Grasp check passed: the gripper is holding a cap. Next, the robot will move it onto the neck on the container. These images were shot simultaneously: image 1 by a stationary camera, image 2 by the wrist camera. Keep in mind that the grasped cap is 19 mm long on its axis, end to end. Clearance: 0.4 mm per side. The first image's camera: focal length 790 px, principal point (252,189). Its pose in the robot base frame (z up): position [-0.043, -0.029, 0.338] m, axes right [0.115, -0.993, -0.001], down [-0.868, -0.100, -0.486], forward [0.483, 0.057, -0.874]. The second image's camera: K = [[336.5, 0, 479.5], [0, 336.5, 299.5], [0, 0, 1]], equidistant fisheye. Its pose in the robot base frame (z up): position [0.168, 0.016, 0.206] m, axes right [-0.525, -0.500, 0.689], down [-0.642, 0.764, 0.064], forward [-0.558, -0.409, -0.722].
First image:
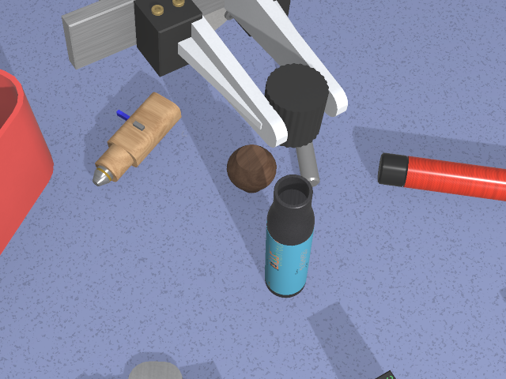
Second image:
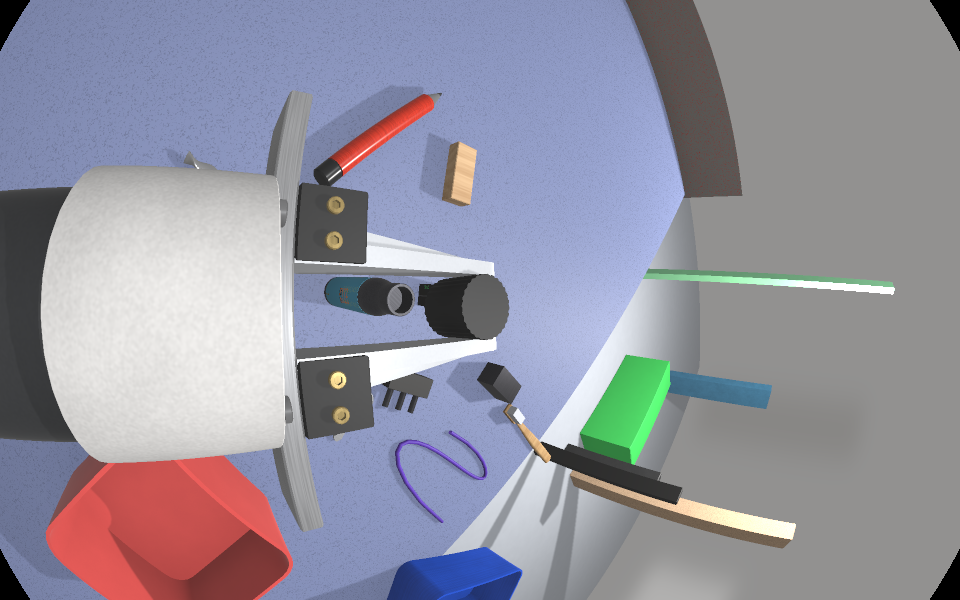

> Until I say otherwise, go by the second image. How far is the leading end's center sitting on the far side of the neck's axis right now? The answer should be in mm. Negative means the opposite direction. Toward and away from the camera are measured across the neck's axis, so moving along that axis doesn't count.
-5
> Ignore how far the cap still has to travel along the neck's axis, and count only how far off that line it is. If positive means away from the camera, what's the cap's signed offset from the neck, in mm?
-5 mm
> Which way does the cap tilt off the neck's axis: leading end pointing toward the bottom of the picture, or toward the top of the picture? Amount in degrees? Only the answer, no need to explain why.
Down, 6°
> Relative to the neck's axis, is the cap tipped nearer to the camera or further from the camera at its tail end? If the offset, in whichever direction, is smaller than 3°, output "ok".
ok
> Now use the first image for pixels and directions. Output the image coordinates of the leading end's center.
(290,123)
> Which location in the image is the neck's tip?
(293,190)
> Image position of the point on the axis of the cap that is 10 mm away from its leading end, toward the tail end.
(294,105)
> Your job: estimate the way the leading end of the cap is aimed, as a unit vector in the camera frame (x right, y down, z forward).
[-0.08, 0.54, 0.84]
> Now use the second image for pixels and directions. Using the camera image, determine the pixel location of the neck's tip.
(401,300)
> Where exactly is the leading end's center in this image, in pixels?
(448,307)
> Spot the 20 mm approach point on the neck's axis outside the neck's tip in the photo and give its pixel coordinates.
(426,303)
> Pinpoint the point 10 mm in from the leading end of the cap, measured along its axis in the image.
(467,307)
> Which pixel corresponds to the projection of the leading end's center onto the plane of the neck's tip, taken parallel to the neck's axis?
(392,300)
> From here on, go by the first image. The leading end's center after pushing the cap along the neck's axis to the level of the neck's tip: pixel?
(286,182)
